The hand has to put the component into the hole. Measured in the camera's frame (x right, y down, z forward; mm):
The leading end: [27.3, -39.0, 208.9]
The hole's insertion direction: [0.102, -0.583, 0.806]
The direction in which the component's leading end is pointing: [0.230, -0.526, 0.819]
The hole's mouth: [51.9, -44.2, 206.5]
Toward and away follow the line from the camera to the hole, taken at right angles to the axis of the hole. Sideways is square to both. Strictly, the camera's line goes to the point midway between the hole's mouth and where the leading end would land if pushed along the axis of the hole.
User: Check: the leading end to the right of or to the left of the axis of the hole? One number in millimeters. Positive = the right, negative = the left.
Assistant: -25.0
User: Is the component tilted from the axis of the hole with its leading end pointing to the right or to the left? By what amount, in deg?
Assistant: Right, 6.6 deg
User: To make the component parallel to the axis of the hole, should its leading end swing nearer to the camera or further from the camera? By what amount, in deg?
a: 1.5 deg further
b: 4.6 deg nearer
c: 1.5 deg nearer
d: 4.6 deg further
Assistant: b
